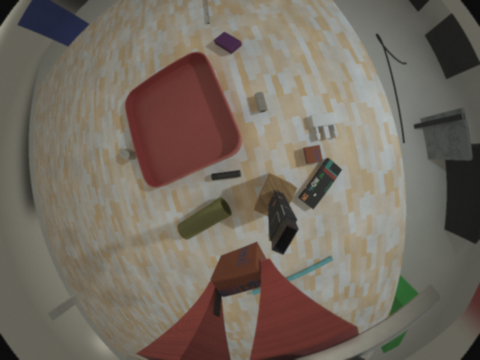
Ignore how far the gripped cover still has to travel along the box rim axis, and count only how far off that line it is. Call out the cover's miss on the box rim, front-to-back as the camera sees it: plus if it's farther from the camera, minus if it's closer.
+10 mm

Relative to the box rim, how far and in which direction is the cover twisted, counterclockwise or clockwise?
It's twisted 38° clockwise.

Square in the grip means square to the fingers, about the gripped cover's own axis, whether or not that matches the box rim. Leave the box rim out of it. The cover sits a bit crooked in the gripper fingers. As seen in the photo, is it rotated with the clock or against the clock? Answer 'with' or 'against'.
with

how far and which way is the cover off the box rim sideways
23 mm left

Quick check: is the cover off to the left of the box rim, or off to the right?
It's off to the left.

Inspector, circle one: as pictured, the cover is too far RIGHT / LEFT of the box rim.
Left
